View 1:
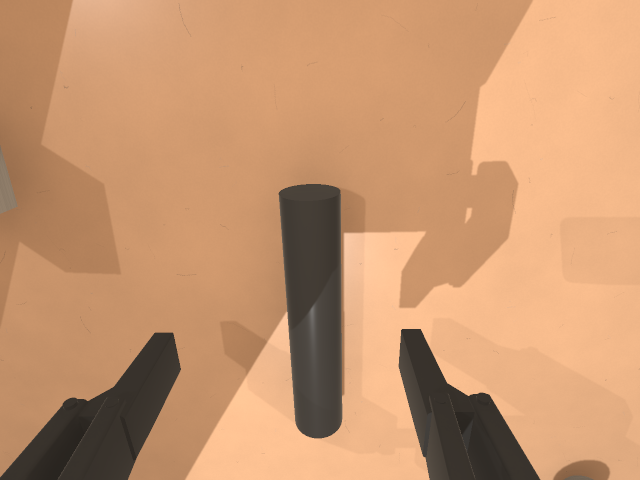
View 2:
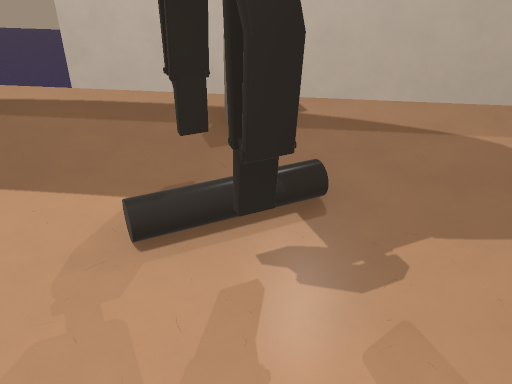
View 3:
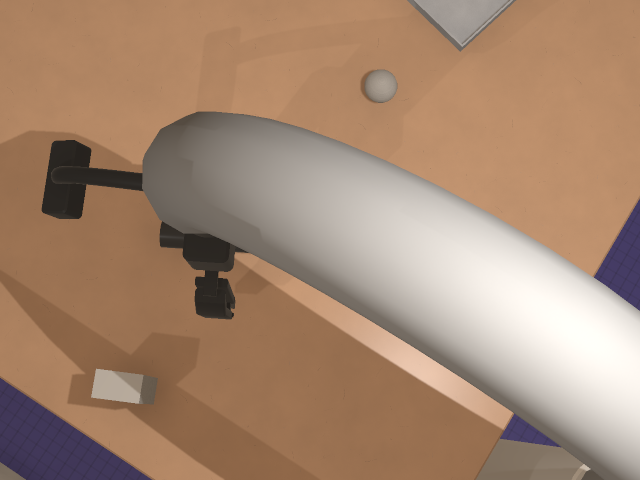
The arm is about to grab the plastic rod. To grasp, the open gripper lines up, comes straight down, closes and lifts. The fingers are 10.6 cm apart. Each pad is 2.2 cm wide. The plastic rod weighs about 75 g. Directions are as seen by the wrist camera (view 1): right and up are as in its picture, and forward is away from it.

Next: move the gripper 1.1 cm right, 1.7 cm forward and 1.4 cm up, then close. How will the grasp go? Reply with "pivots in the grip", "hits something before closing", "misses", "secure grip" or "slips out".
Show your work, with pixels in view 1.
Open fingertips: [209, 315] and [413, 311]
Their height above the table: 1.3 cm
Way in: clear.
The fingers overlap it by 1.5 cm from their tips.
Width at the pads: 2.7 cm
Once gripped, the pads press on it head-on.
Weight: about 75 g
Center of mass: [314, 320], 0.3 cm horizontally from the middle of where it's gripped
The pads can hold that.
Answer: secure grip
